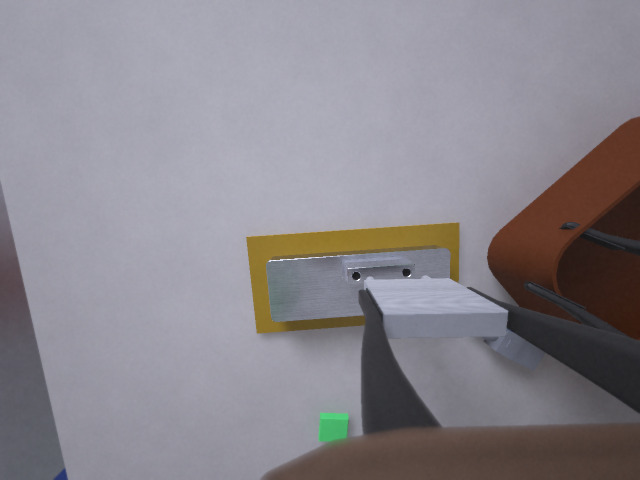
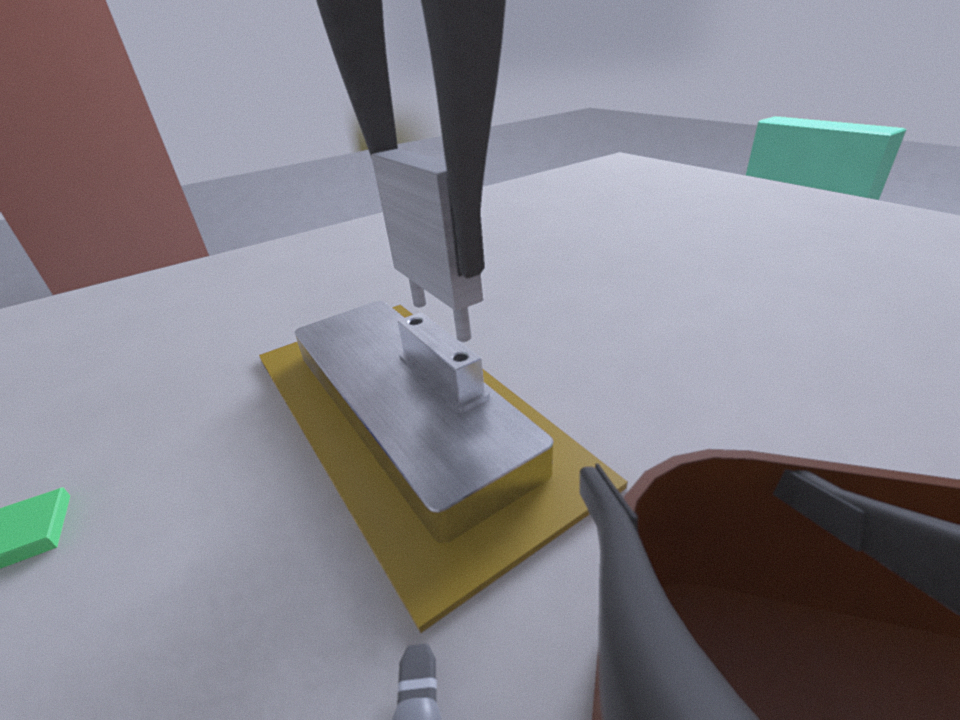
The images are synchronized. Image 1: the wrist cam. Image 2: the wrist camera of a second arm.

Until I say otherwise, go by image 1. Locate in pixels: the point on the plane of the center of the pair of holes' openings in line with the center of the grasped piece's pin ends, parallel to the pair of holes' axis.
(391, 274)
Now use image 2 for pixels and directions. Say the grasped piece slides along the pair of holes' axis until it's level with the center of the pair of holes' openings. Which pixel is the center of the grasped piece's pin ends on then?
(443, 345)
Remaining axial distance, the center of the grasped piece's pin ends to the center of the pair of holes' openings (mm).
10.3 mm
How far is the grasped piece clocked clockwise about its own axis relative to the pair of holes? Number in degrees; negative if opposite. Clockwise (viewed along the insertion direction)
2.4
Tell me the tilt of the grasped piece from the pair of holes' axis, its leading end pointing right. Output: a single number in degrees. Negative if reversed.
1.4
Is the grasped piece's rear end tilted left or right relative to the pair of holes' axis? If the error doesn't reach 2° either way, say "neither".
neither
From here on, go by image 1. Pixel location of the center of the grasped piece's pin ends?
(397, 279)
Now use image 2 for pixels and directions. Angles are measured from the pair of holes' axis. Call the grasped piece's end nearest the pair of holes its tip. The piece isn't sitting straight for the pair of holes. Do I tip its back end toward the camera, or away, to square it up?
Toward
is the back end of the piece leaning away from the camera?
yes
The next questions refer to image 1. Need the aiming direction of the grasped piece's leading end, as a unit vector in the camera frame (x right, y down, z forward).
[0.01, -0.14, 0.99]
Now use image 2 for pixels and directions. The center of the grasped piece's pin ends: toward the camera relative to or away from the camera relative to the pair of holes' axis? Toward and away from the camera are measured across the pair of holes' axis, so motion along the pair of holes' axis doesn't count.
toward
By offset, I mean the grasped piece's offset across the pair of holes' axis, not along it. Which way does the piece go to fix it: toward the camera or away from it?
Away from the camera, 6.0 mm.
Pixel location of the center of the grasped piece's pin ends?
(440, 321)
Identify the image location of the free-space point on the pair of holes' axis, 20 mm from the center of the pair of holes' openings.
(429, 289)
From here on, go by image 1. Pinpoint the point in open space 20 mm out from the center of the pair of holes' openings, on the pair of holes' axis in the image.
(392, 284)
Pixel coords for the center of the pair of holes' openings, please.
(381, 274)
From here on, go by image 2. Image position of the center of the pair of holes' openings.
(436, 337)
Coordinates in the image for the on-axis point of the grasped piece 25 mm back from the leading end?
(430, 254)
